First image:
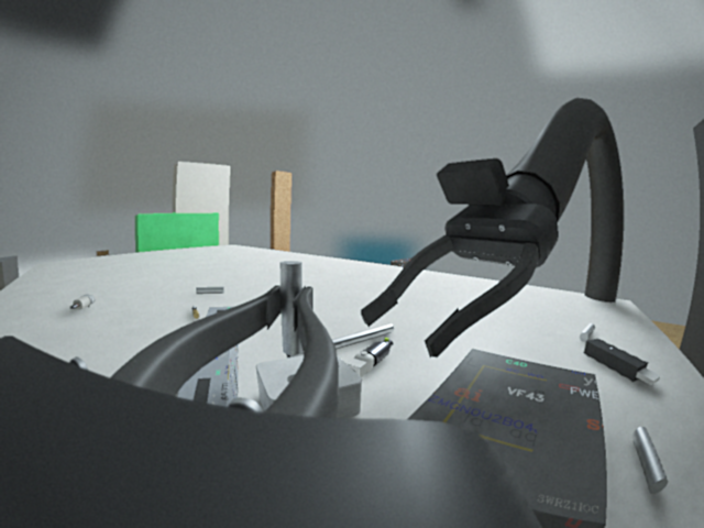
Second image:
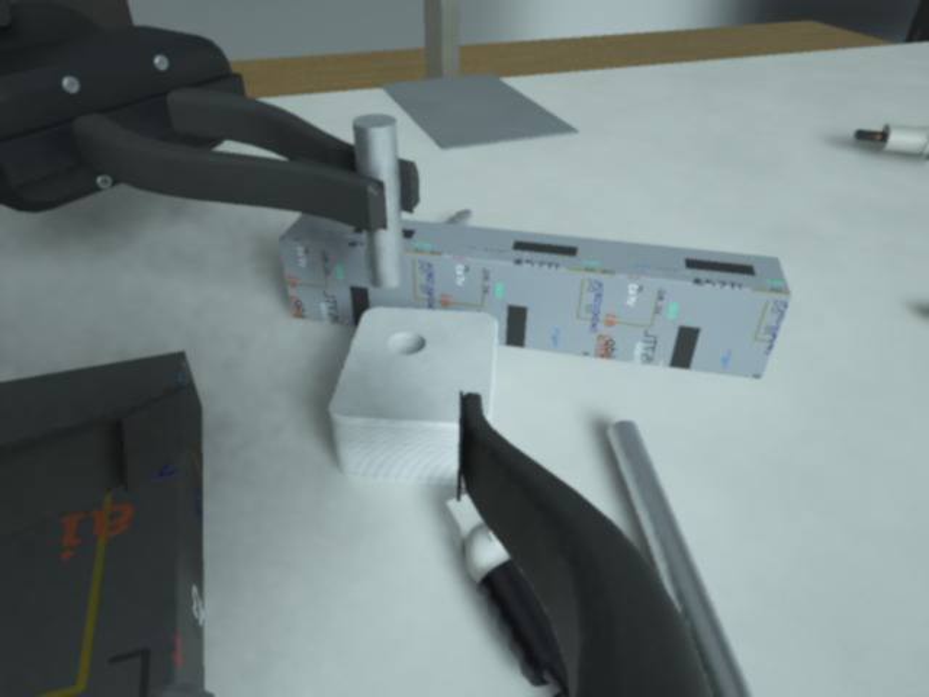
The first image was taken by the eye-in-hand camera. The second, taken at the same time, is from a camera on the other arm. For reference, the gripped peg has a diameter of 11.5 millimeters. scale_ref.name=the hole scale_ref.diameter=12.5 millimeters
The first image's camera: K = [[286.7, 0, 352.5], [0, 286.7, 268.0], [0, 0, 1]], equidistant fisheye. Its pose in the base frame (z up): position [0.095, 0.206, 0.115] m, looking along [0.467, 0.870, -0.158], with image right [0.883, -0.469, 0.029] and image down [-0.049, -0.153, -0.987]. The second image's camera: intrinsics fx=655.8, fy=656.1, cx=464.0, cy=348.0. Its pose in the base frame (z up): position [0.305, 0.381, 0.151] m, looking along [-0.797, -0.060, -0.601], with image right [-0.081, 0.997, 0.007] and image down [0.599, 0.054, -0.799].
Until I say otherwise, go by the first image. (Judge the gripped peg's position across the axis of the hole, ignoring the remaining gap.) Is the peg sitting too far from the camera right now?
No
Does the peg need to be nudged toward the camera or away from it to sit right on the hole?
Away from it
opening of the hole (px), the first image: [296, 379]
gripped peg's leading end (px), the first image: [293, 350]
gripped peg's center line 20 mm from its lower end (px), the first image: [291, 315]
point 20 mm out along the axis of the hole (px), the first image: [295, 348]
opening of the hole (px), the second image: [406, 343]
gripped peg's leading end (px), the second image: [386, 278]
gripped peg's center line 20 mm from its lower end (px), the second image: [381, 218]
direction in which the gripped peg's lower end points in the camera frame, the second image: [-0.01, 0.80, 0.60]
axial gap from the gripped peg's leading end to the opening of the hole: 22.1 mm
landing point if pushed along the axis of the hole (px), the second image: [390, 336]
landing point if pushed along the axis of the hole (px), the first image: [295, 384]
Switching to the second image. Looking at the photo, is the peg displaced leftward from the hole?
Yes
